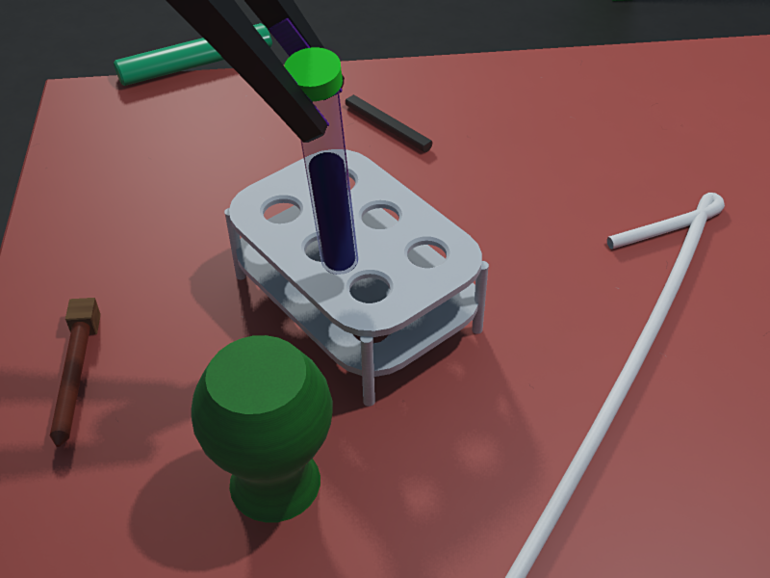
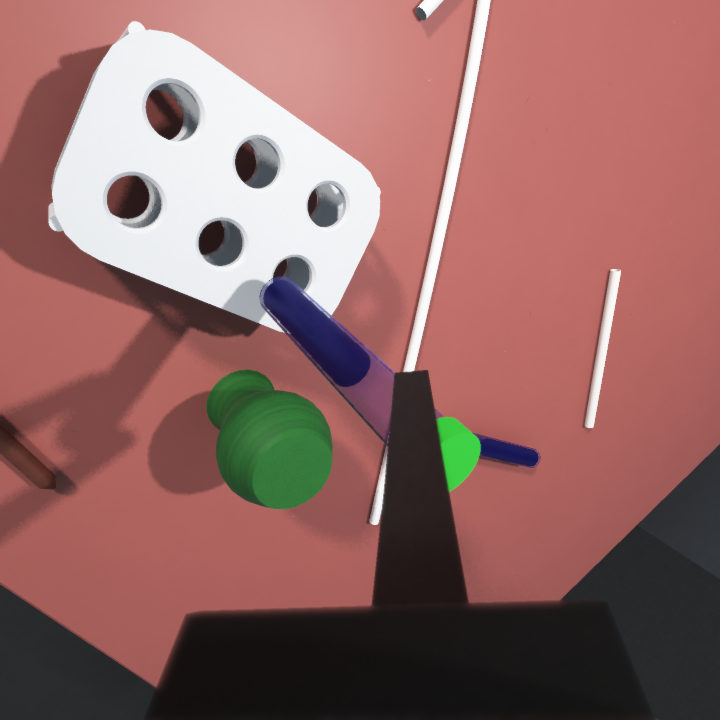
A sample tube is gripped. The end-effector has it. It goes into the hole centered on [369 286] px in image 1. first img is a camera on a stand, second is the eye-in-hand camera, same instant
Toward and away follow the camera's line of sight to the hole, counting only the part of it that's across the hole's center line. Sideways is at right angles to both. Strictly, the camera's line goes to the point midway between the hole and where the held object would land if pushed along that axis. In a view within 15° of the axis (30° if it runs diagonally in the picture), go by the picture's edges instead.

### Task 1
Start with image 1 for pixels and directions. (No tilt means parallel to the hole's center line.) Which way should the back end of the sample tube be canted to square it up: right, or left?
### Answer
It should be canted right.
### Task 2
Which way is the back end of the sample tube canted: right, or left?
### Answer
It's canted left.
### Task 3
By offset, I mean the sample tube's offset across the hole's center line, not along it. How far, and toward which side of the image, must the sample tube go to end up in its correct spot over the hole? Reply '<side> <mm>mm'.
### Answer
right 11.6mm
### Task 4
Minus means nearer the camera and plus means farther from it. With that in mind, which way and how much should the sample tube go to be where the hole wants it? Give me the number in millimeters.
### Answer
-3.1 mm
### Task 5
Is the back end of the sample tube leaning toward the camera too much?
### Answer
Yes
